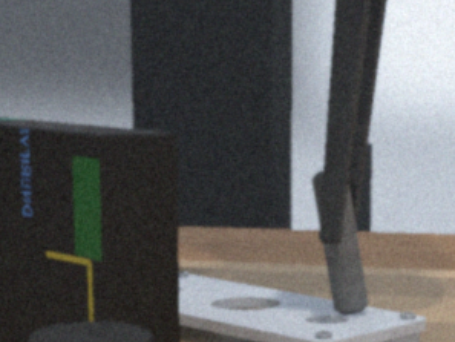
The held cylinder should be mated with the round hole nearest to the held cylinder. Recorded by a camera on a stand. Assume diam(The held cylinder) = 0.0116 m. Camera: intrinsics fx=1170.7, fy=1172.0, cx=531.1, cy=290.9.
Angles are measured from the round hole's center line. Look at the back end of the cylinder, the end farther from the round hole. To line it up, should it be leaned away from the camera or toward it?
Away
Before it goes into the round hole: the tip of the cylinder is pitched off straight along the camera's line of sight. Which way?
Away from the lens
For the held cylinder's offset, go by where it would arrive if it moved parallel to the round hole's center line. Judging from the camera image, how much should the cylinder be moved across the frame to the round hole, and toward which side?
8 mm toward the left
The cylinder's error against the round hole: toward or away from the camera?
Away
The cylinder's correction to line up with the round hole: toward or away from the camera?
Toward
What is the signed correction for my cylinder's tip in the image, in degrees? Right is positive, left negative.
-10.0°
